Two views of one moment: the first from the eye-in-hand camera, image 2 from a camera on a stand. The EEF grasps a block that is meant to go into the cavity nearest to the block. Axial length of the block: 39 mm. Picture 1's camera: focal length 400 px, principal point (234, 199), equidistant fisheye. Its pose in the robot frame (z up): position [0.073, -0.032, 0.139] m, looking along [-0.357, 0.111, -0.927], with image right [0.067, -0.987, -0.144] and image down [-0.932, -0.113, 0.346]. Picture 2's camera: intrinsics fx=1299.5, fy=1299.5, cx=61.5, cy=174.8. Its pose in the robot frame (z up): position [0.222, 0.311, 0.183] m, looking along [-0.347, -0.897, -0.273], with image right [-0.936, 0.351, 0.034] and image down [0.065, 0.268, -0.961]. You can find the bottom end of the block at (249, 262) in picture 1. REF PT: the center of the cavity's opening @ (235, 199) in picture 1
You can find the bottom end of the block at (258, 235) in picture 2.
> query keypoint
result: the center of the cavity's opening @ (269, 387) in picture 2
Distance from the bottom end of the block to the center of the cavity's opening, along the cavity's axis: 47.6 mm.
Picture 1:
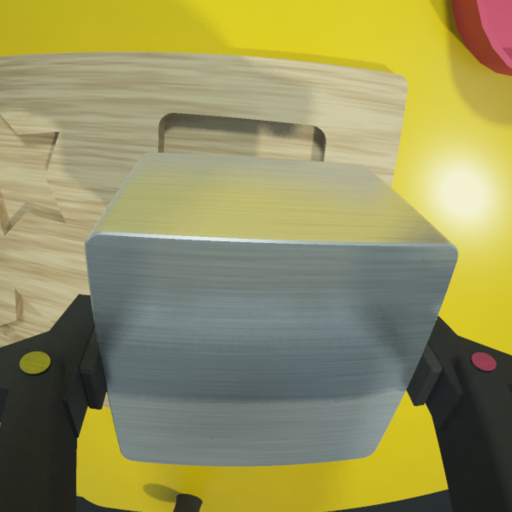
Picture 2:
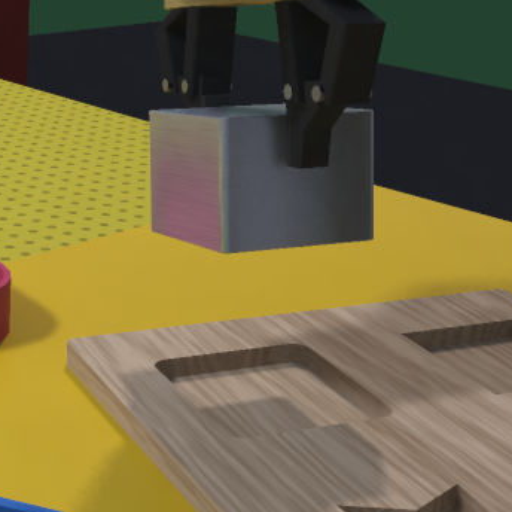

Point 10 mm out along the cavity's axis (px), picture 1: (231, 209)
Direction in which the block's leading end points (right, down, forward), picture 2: [0.03, 0.99, 0.10]
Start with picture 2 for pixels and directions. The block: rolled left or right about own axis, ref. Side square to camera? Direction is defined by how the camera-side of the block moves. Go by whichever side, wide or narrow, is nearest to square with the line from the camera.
Right
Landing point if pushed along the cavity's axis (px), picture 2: (247, 375)
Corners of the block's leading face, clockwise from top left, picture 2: (148, 231), (288, 219), (377, 240), (223, 254)
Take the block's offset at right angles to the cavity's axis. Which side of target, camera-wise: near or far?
Far.
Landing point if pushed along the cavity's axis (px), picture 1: (264, 195)
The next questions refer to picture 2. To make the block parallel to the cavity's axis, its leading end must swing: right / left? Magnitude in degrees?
5 degrees left
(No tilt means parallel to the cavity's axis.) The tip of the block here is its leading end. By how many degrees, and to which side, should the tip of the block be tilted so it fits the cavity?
5° to the left
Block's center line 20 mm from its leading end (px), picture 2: (258, 171)
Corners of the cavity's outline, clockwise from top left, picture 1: (158, 111), (328, 127), (305, 278), (158, 259)
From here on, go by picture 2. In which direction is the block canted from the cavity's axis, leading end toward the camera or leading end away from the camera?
Toward
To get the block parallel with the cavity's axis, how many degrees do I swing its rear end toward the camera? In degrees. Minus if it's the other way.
9
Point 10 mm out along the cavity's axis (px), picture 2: (272, 357)
